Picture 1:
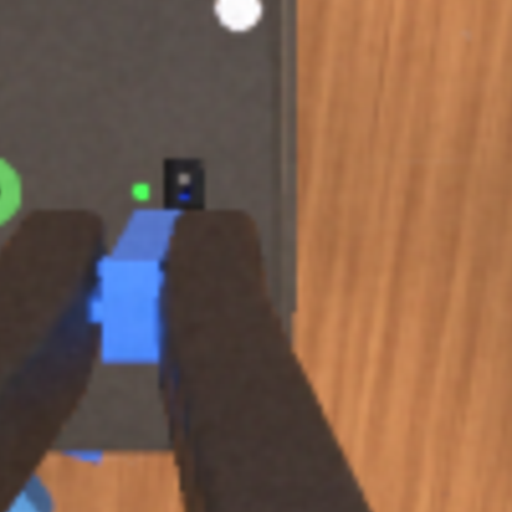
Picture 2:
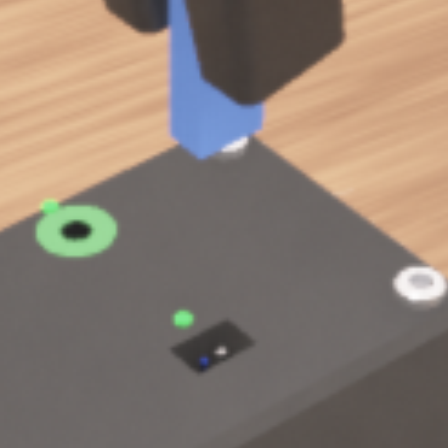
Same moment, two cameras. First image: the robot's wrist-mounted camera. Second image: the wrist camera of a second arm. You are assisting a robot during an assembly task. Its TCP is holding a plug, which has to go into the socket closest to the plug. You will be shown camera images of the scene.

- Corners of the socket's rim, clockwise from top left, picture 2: (168, 349), (227, 318), (257, 343), (198, 374)
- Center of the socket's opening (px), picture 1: (183, 190)
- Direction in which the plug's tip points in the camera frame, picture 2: [0.05, 0.67, 0.74]
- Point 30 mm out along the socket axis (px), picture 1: (158, 247)
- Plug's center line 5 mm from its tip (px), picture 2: (217, 94)

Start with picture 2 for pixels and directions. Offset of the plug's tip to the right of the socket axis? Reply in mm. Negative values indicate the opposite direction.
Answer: 0

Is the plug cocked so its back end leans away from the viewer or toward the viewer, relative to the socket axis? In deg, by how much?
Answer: 0 degrees
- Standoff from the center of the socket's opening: 29 mm
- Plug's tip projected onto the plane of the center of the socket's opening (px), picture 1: (183, 190)

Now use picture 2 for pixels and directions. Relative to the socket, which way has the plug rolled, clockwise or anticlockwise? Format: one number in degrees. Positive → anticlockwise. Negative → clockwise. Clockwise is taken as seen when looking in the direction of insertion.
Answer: 0
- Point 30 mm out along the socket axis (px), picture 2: (215, 128)
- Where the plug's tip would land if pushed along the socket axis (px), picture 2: (213, 346)
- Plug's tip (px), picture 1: (159, 244)

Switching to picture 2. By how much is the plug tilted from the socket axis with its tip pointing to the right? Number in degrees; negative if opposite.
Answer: 0
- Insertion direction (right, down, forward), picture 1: [0.01, -0.11, 0.99]
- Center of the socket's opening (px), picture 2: (213, 346)
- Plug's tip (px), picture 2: (216, 134)

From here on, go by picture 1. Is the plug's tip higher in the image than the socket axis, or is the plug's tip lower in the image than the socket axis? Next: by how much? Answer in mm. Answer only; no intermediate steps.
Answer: 0 mm
